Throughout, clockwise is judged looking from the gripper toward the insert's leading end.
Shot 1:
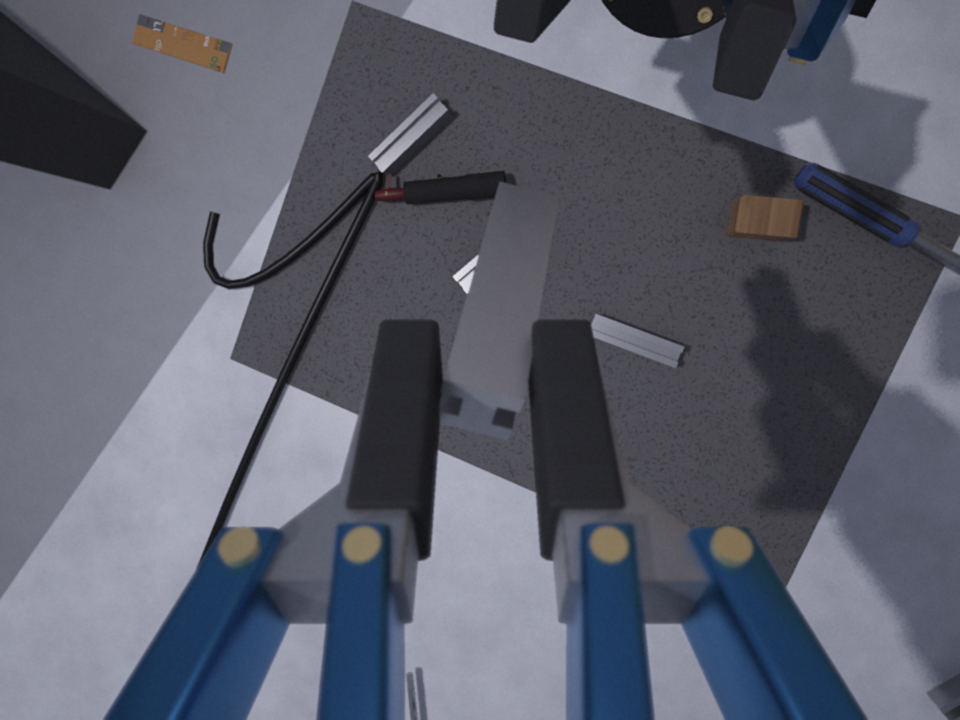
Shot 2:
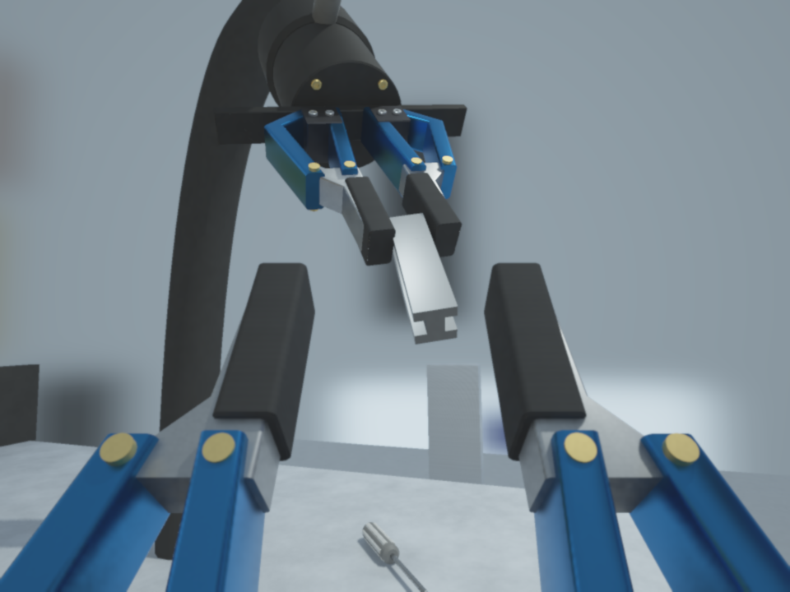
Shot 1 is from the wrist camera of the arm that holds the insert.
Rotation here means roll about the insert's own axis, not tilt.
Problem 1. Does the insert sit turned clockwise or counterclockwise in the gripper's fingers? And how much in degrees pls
Clockwise, 9°
